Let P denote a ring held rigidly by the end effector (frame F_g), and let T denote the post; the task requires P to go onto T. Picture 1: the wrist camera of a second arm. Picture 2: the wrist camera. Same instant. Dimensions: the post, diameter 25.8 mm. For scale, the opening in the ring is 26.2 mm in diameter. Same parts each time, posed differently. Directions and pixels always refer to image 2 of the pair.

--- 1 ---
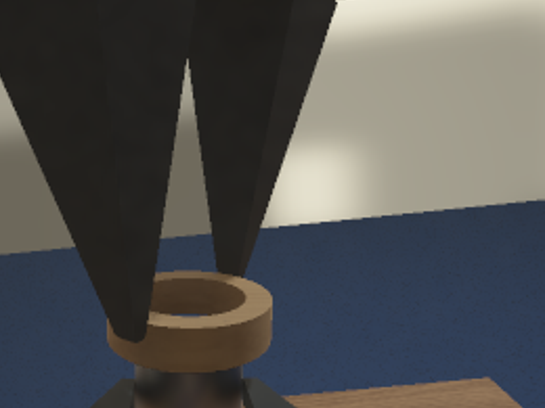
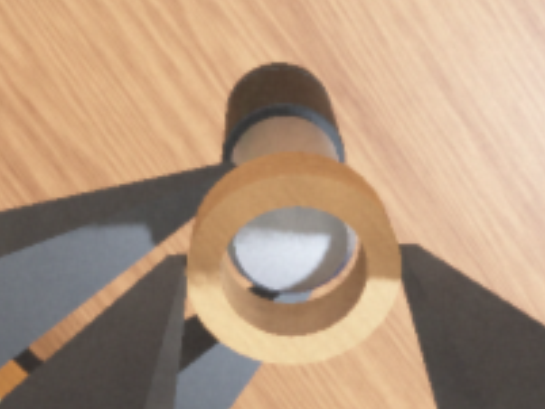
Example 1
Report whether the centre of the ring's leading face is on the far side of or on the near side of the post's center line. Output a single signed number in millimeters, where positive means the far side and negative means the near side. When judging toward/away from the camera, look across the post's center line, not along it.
0
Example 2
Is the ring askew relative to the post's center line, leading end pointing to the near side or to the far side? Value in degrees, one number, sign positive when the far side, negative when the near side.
0.0
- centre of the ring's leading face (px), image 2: [291, 243]
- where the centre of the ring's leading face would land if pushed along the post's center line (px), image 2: [291, 242]

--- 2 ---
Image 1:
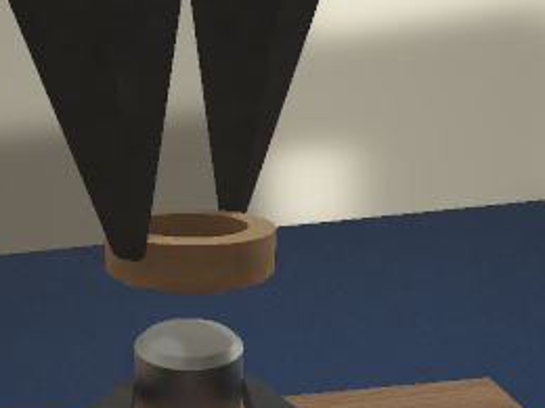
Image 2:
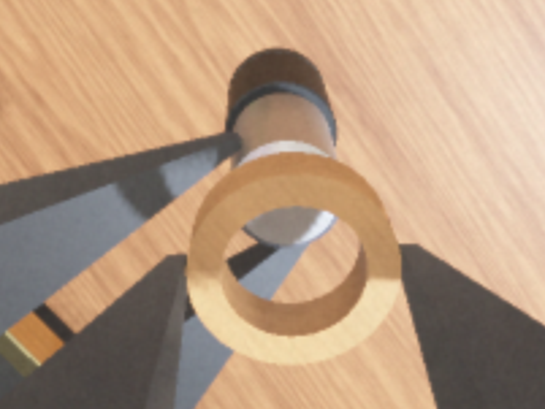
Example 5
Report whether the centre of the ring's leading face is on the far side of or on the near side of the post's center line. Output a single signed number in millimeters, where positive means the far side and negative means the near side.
0
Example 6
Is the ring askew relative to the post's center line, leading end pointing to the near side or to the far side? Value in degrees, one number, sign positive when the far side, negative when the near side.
0.0
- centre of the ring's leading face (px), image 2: [291, 243]
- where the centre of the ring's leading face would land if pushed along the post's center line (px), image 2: [287, 200]

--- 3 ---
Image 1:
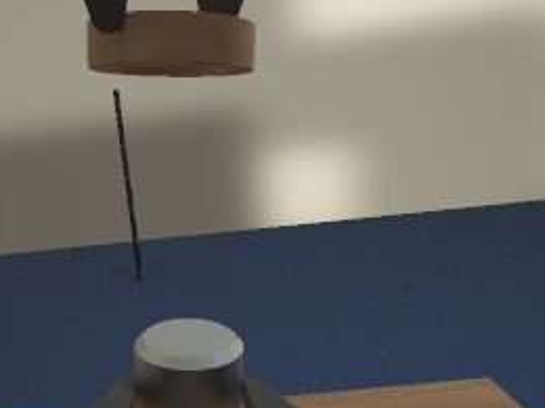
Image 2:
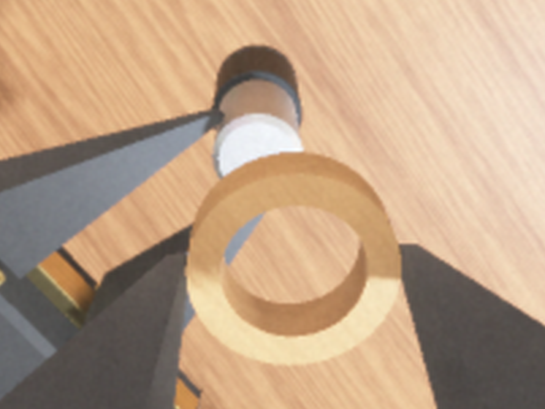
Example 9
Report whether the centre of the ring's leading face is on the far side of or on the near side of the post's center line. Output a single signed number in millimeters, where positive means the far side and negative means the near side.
-10
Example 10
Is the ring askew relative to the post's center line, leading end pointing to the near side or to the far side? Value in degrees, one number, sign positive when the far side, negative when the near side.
+0.1
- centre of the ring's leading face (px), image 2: [291, 243]
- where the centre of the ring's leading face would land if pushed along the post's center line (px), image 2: [279, 125]

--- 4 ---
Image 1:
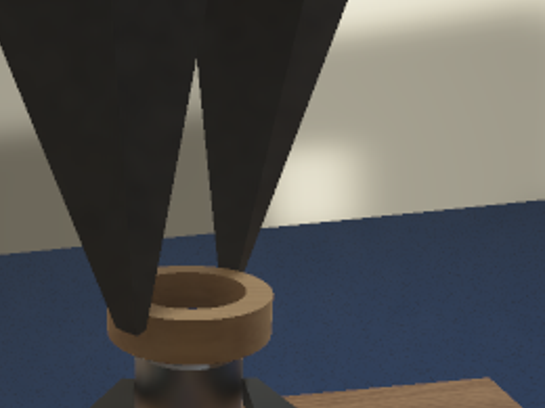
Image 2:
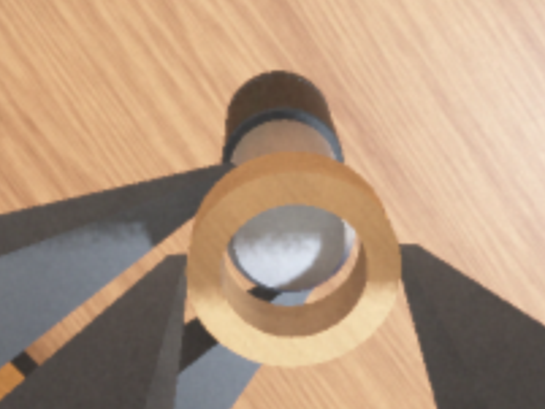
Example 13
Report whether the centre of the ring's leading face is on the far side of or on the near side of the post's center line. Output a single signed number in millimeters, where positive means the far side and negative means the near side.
0
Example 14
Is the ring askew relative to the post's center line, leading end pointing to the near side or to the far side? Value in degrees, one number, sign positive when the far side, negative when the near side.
-0.1
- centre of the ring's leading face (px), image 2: [291, 244]
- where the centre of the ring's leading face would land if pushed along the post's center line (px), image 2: [290, 239]

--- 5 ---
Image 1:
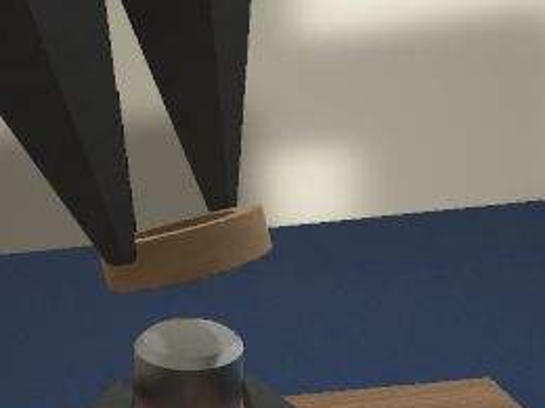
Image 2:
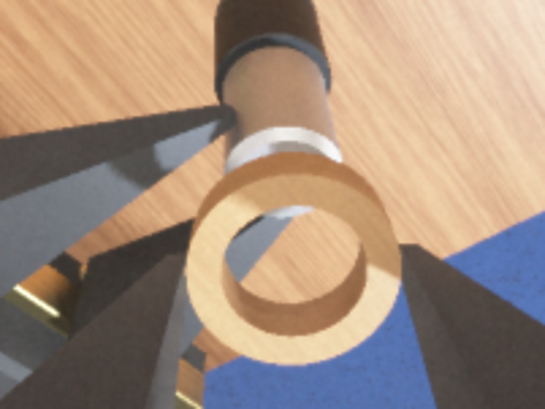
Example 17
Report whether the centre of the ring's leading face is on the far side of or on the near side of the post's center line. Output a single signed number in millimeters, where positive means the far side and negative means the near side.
0
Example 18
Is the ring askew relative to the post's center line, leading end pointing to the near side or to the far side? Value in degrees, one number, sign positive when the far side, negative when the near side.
+16.7
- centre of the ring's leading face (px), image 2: [291, 243]
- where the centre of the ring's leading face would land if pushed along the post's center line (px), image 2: [284, 181]
